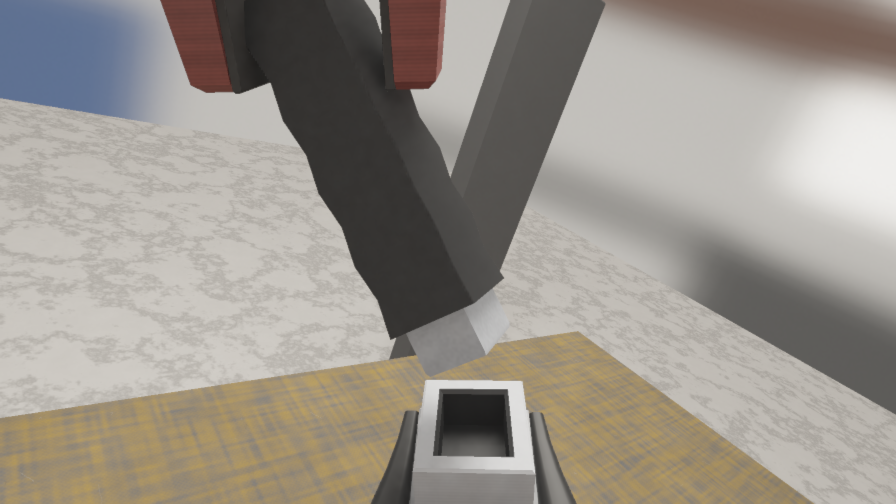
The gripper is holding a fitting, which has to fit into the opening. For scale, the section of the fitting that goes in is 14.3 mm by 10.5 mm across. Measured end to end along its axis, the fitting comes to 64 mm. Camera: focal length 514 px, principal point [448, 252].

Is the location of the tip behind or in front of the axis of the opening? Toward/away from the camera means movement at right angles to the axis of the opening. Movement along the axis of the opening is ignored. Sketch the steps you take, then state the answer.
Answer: Tip at [471, 350], opening at [473, 419]
Gap along the axis ≈ 12.4 mm
Pushed straight in, it lands at [472, 412]
Its miss has a component of 7.6 px away from the viewer
Scale that way ≈ 4.06 px/mm
Offset = 7.6 / 4.06 = 1.9 mm
Answer: behind
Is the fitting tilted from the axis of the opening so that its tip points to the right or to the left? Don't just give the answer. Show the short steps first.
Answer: Tip at [471, 350]
50 mm back along its center line: [334, 72]
If it were straight, that would be at [471, 6]
The difference has a component of 153.9 px to the left
At about 6.99 px/mm, that's 153.9 / 6.99 = 22.0 mm
Its tail end leans asin(22.0 / 50) = 26° that way, so its tip points to the right
Answer: right
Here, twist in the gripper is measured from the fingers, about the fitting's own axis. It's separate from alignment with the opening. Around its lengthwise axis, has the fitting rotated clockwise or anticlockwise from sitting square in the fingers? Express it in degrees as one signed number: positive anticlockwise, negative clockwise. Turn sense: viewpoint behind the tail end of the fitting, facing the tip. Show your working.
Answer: Across its tip, its midline runs from [446, 360] to [498, 340]
Square in the fingers, that would run from [444, 364] to [499, 337]
So it's rolled about 20° clockwise
Answer: -20
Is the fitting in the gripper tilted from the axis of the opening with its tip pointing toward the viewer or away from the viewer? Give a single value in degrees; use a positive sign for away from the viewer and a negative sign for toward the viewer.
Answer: -22
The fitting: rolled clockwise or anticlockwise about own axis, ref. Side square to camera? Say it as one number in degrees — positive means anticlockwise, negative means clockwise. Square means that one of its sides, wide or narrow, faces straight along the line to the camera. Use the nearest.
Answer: -26
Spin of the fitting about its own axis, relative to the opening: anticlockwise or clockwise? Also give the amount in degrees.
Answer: 15 degrees clockwise
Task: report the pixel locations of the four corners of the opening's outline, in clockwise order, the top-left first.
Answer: [442, 390], [504, 391], [509, 454], [437, 452]
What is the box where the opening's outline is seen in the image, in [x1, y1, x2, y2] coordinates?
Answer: [437, 390, 509, 454]
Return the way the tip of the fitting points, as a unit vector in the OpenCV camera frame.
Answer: [0.44, 0.90, -0.01]
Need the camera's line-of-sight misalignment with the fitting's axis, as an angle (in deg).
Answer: 80
